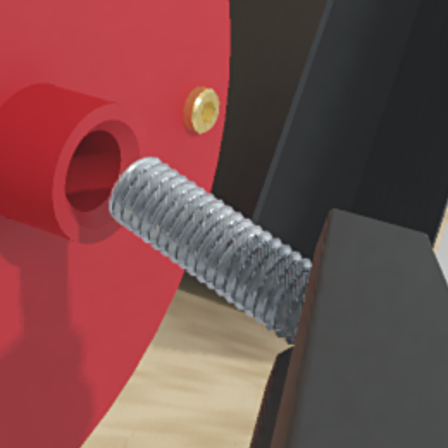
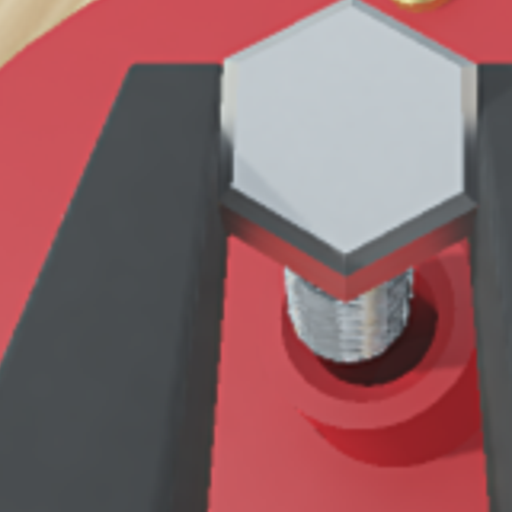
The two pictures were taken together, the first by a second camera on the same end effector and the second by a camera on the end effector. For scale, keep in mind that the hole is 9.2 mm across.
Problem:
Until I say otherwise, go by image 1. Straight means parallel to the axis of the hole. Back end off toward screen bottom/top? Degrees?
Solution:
Toward screen bottom, 15°
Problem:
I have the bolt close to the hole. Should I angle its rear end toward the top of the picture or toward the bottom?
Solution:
Top
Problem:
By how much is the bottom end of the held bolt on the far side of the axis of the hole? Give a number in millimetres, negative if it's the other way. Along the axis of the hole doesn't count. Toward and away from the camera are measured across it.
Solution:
-0.8
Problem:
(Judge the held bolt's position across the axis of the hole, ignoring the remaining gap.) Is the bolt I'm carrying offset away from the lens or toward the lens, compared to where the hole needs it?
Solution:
It's offset toward the lens.
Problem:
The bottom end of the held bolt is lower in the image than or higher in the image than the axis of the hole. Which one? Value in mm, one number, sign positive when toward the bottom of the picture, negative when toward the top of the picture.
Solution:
+0.4
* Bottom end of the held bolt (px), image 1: [134, 187]
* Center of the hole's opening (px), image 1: [104, 174]
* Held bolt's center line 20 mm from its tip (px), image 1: [279, 288]
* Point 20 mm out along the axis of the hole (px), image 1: [260, 223]
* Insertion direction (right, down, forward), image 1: [-0.88, -0.26, 0.39]
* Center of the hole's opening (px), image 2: [367, 313]
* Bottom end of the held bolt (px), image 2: [348, 303]
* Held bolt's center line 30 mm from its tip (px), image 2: [348, 155]
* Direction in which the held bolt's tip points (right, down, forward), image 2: [0.00, 0.44, 0.90]
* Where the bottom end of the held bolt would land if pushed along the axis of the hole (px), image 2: [366, 326]
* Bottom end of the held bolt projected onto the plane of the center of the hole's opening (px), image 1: [98, 176]
